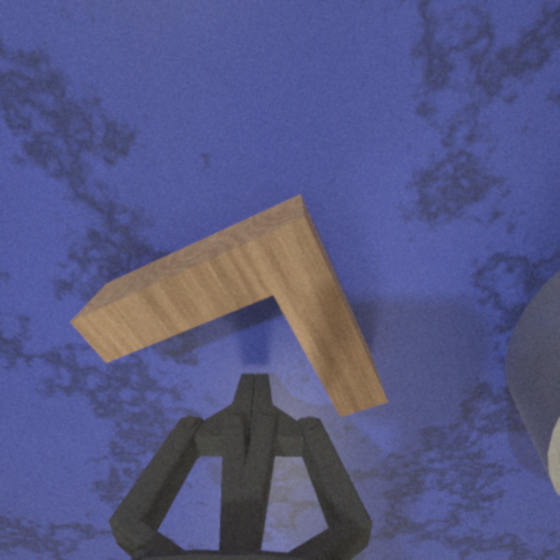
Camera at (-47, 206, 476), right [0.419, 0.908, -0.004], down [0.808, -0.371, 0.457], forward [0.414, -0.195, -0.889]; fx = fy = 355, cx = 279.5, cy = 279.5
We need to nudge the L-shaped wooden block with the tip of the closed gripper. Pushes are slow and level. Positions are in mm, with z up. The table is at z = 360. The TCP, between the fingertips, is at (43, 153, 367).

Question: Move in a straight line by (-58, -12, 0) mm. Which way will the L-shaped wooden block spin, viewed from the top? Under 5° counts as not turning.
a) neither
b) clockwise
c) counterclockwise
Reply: b
